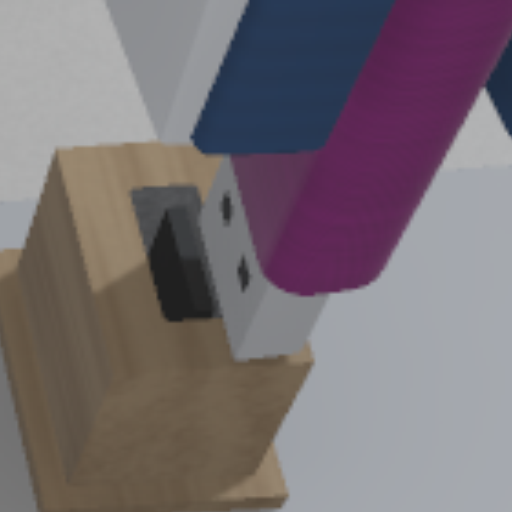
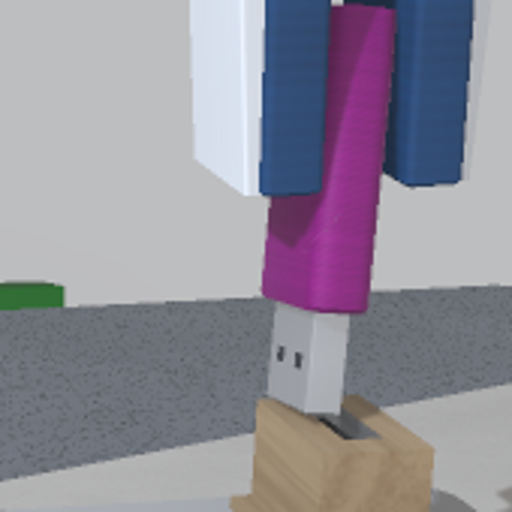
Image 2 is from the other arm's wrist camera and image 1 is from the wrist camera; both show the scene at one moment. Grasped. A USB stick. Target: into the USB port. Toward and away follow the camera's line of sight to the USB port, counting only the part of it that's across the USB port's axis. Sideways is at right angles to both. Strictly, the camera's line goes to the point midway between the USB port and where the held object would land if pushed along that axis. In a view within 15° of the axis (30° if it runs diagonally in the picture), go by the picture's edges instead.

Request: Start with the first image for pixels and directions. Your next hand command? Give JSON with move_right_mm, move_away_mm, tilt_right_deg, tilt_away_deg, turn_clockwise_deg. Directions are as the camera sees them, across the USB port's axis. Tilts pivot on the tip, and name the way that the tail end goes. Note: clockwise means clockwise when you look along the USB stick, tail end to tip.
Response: {"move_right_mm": -5.1, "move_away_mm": 1.9, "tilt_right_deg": 1, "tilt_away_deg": 8, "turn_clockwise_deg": 1}
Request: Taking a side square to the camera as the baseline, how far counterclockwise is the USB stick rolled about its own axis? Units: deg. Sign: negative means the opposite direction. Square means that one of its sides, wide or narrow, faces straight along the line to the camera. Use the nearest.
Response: 31
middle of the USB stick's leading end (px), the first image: (248, 285)
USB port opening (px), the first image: (180, 251)
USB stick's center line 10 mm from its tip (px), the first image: (287, 197)
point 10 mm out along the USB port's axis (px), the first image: (224, 149)
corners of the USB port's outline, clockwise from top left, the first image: (128, 188), (196, 183), (235, 317), (164, 322)
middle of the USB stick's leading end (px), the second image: (302, 405)
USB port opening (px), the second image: (342, 422)
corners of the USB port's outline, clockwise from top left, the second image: (303, 407), (341, 406), (383, 438), (343, 440)
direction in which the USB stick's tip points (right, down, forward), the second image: [-0.09, 0.99, 0.08]
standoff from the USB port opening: 0.9 mm
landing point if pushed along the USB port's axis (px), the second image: (301, 413)
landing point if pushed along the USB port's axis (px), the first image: (244, 294)
